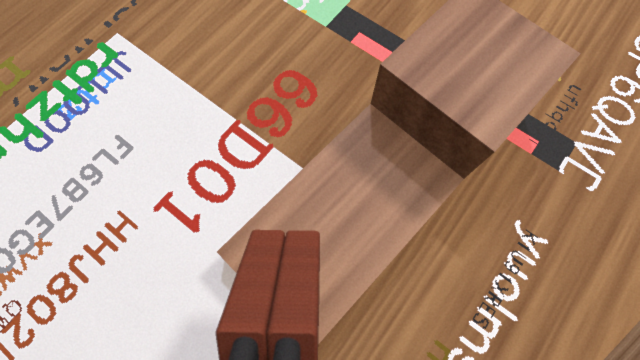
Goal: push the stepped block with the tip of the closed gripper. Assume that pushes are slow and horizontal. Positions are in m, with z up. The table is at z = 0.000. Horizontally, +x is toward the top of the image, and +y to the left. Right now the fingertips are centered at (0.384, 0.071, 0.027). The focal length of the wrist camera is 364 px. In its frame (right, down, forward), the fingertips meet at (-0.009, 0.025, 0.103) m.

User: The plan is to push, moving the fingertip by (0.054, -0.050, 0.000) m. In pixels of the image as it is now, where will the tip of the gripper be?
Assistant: (443, 100)

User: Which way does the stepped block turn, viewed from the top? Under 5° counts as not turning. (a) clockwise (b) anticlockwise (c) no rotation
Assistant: c
